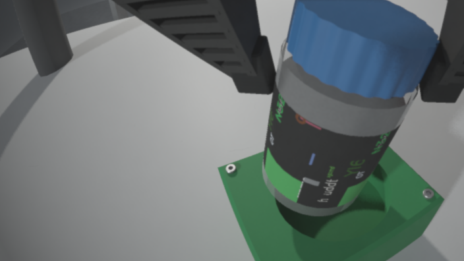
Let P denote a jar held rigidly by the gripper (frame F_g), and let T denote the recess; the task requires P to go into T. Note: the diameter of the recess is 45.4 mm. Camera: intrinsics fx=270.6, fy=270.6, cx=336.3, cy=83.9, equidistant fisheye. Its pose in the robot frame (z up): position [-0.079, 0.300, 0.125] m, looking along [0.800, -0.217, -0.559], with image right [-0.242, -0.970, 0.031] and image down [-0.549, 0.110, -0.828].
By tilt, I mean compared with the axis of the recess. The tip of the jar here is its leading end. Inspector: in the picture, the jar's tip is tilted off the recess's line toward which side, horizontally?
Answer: Left

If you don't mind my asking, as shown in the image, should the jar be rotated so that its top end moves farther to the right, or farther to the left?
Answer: Its top end should move 14° farther to the left.

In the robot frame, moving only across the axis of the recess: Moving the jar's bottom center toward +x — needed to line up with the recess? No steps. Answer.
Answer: No

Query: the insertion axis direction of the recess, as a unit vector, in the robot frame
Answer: [0.00, 0.00, -1.00]

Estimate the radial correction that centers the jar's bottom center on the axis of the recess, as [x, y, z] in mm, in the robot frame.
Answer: [-2.7, -7.6, 0.0]

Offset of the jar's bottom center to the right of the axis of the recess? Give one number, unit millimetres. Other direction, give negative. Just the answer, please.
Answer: -8.0

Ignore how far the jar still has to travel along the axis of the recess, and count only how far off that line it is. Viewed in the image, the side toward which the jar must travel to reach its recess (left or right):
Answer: Right

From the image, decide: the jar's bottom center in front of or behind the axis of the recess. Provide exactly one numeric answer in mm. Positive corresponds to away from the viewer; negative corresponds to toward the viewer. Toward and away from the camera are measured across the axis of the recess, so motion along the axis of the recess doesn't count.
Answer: +1.1

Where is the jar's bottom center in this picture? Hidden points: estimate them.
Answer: [311, 174]

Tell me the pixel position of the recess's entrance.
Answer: [333, 187]

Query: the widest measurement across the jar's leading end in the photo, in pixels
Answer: 89

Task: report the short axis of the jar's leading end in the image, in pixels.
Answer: 69

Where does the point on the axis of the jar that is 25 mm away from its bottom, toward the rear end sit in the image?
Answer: [328, 127]

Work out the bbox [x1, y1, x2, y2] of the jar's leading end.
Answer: [267, 141, 354, 213]

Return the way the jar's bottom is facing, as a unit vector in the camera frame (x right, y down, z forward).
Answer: [-0.27, 0.79, 0.54]

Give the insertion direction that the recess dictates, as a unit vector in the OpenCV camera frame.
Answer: [-0.03, 0.83, 0.56]

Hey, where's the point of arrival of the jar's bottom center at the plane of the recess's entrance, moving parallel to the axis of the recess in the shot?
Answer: [312, 185]

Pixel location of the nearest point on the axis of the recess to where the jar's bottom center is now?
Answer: [333, 176]
